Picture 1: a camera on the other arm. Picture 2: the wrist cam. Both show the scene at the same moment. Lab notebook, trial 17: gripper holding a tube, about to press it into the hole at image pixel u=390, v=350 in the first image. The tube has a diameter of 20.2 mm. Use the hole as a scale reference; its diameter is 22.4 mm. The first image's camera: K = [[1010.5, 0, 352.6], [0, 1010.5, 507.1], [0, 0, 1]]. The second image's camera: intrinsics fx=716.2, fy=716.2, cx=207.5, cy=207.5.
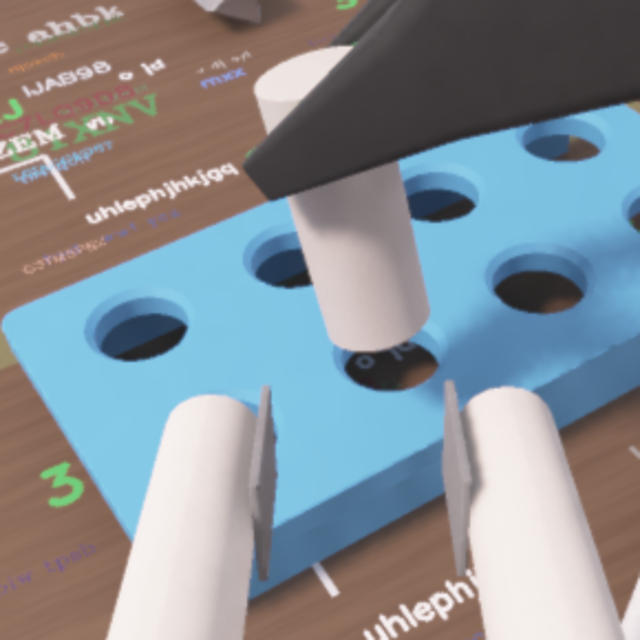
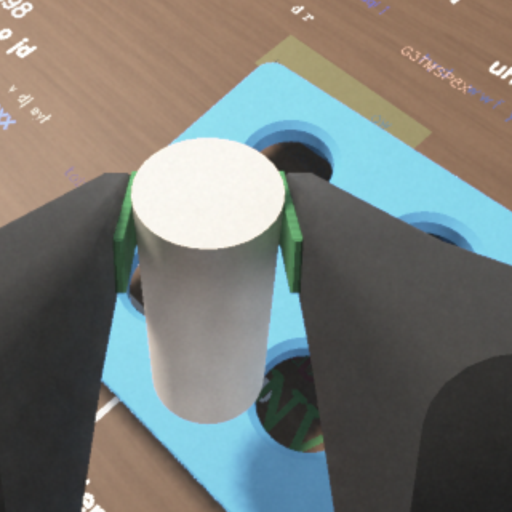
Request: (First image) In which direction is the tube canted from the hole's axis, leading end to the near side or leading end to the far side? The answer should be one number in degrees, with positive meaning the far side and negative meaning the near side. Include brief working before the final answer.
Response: If it were straight, the tube would be seen about 48° from end-on
It's seen about 58° from end-on
Its top leans 58 - 48 = 10° to the far side, so its leading end points to the near side
Answer: -10
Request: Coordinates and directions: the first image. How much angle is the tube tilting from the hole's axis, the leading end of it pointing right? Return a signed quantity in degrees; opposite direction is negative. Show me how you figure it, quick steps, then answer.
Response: Leading end at (379, 324)
30 mm back along its center line: (342, 180)
If it were straight, that would be at (372, 190)
The difference has a component of 30.4 px left
At about 5.83 px/mm, that's 30.4 / 5.83 = 5.2 mm
Its top leans asin(5.2 / 30) = 10° that way, so its leading end points right
Answer: +10
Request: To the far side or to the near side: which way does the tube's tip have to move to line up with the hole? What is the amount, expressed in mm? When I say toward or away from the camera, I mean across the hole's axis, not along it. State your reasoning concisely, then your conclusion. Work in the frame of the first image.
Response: The first image: leading end at (379, 324), hole at (390, 350)
The second image: leading end at (208, 374), hole at (306, 396)
Let g be the gap along the axis, d the offset away from the first image's camera, and s the offset to the right in the first image
s ≈ -2.0 mm
In the first image it looks 5.1 mm out along the axis: 0.73 g + 0.69 d = 5.1
In the second image it looks -17.9 mm across the axis (right is positive): 0.95 d + 0.31 s = -17.9
Solving: g = 24.2 mm, d = -18.2 mm
Answer: far side, 18.2 mm
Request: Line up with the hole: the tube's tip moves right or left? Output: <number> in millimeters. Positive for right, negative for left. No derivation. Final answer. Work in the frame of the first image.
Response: +2.0
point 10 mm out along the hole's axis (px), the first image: (389, 316)
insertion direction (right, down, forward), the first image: [0.06, 0.61, 0.79]
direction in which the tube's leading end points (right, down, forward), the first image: [0.23, 0.71, 0.66]
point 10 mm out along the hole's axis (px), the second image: (306, 381)
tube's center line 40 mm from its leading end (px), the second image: (208, 232)
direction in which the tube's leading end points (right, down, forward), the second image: [0.00, 0.67, 0.74]
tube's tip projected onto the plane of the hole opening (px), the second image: (221, 409)
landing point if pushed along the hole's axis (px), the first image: (384, 410)
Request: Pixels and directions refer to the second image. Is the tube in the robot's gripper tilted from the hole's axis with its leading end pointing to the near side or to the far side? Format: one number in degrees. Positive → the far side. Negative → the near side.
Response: -11
